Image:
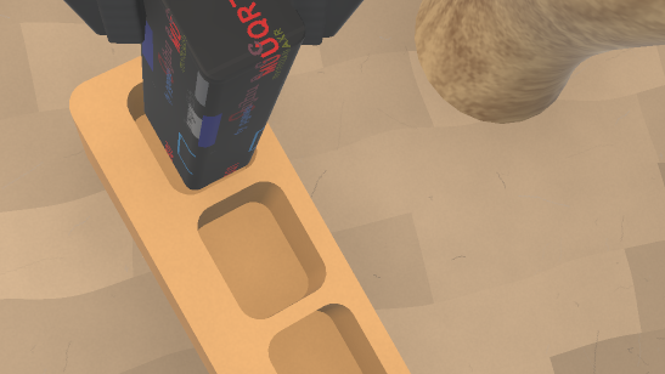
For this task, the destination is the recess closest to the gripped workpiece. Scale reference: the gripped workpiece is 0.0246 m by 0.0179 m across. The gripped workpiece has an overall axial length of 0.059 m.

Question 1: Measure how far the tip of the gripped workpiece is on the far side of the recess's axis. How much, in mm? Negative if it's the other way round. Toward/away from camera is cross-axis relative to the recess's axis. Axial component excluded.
-2.0
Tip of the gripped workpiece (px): (197,133)
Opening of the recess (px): (192,126)
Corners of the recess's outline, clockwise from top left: (118,93), (204,52), (265,159), (180,202)
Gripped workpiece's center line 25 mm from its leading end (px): (205,88)
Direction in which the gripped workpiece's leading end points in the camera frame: [-0.15, 0.10, 0.98]
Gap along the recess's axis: 1.1 mm
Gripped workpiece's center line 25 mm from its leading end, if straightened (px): (204,88)
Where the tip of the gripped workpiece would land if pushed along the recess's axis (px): (197,135)
